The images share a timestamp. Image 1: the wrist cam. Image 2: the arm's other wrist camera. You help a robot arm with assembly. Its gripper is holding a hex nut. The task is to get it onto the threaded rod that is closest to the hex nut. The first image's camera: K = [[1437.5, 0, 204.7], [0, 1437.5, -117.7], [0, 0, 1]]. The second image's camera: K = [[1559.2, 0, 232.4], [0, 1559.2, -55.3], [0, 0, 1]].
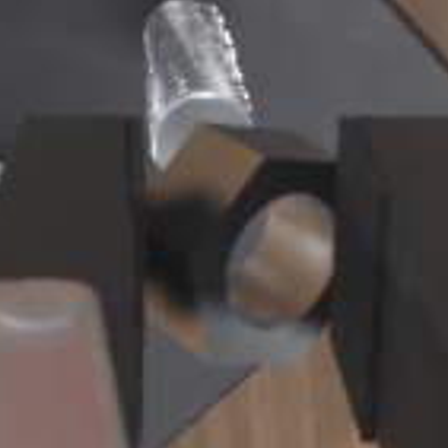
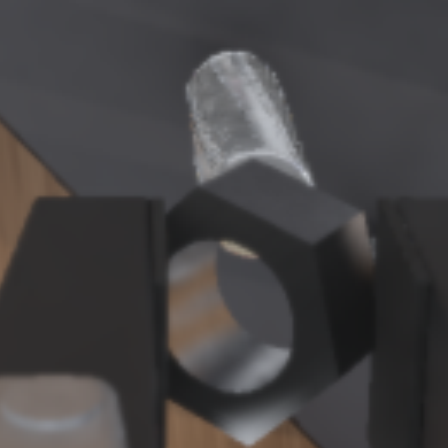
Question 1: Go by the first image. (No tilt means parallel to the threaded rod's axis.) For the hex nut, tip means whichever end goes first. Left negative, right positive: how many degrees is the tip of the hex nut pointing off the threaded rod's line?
-31°
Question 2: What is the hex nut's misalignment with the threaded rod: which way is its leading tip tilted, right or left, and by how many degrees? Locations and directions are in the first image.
Left, 31 degrees
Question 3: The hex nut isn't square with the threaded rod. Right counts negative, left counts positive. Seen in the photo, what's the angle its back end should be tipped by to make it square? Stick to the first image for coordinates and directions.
31°
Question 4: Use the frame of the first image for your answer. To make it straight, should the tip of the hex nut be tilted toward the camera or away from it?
The tip should be tilted 9° away from the camera.
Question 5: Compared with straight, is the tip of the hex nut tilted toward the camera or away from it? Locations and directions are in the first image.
The tip is tilted 9° toward the camera.
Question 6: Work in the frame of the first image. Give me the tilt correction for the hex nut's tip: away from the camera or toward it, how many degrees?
Away from the camera, 9°
